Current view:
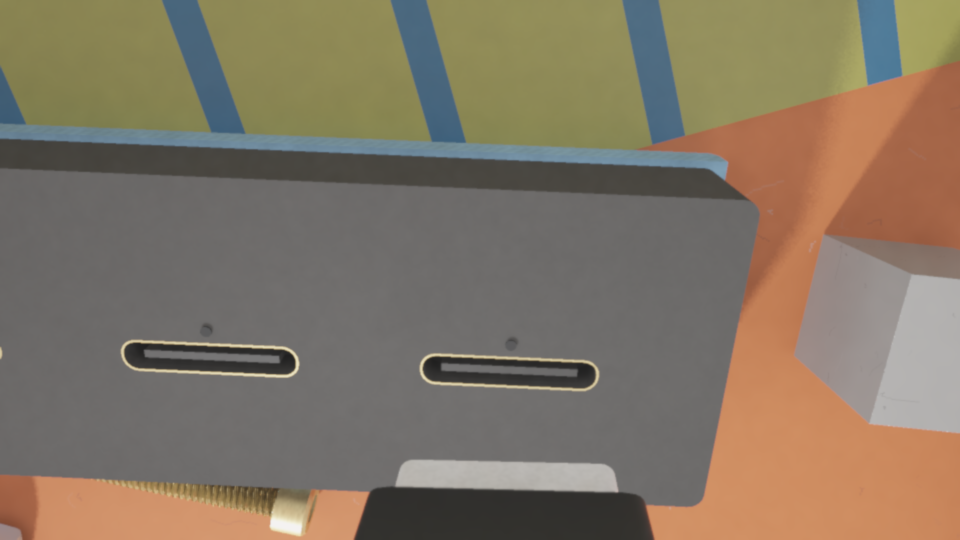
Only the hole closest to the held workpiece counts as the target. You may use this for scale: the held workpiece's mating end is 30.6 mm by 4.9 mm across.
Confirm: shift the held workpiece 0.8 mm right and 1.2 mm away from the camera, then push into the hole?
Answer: No. That move goes the wrong way. Roll the held workpiece 3 degrees clockwise, as seen from its back end. Shift the held workpiece 0.8 mm right and 1.2 mm toward the camera. Then push it straight in.
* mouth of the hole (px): (509, 372)
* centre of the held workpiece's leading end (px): (506, 475)
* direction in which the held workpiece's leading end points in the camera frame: [0.06, -0.35, 0.94]
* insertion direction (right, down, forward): [0.03, -0.37, 0.93]
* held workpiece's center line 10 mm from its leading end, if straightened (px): (507, 525)
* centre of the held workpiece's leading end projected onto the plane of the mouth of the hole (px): (504, 378)
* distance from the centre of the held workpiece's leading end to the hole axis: 1.5 mm
